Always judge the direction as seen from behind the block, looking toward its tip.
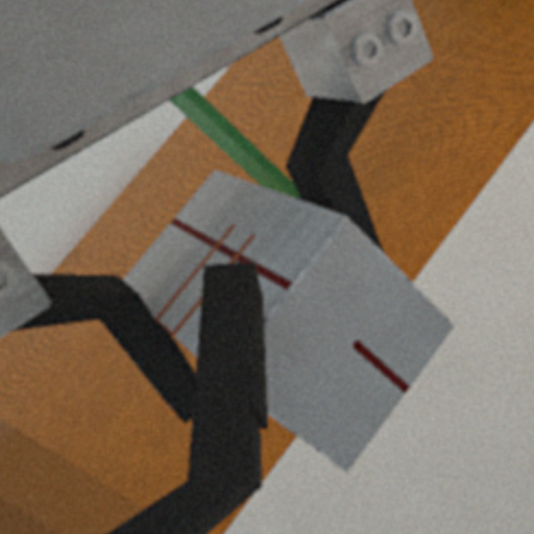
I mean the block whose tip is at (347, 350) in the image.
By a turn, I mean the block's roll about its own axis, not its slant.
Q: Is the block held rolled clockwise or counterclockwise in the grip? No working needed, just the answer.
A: clockwise
